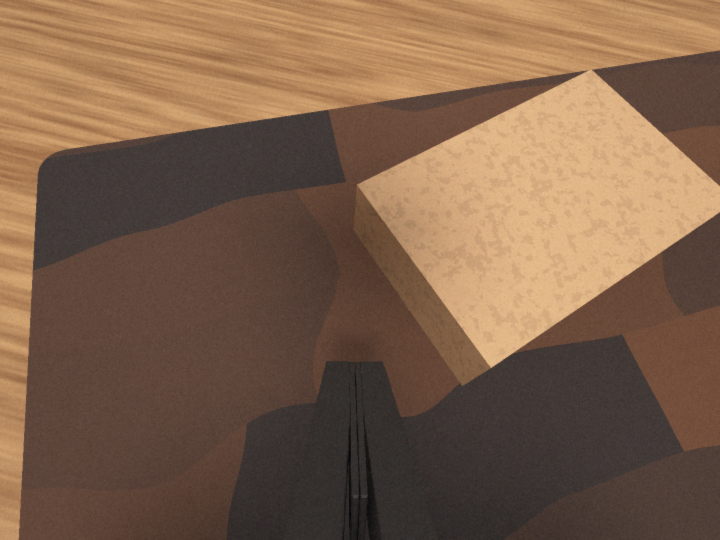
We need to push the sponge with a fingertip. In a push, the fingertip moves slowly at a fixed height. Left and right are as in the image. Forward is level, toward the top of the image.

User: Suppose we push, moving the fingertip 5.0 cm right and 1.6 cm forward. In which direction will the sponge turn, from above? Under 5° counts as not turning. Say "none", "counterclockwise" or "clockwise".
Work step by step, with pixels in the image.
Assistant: The push goes from (353, 384) to (543, 324).
In the image, it goes mostly right.
The center of mass is at (531, 216). Projected to the push's height, it's at (539, 205).
The push's line passes below the center of mass.
Pushing right, below the center of mass, turns it counterclockwise.
Answer: counterclockwise
